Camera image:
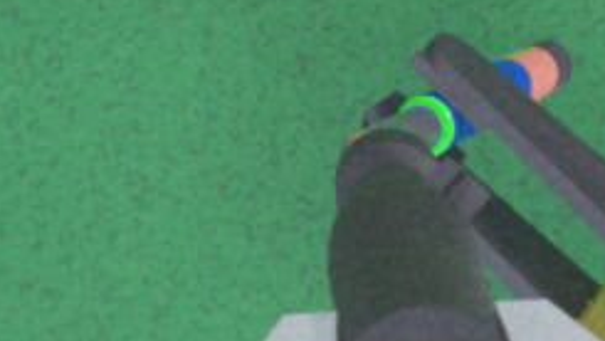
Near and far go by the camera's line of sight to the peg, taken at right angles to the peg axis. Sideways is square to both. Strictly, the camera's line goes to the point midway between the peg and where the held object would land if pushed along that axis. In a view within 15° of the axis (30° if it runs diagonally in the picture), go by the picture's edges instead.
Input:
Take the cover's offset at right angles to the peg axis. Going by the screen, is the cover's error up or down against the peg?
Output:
The error is down on the screen.
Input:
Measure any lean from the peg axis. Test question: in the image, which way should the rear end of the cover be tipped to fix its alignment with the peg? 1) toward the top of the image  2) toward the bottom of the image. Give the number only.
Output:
1
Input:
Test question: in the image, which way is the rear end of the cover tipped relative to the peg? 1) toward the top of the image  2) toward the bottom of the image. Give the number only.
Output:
2
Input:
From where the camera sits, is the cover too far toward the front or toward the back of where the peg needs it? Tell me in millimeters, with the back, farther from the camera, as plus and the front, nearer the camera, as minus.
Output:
-5.5 mm
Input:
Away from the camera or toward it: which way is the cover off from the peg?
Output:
toward
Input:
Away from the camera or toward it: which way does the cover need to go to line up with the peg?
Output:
away
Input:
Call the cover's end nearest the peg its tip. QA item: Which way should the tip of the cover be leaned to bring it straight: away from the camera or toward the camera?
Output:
The tip should be leaned 22° toward the camera.
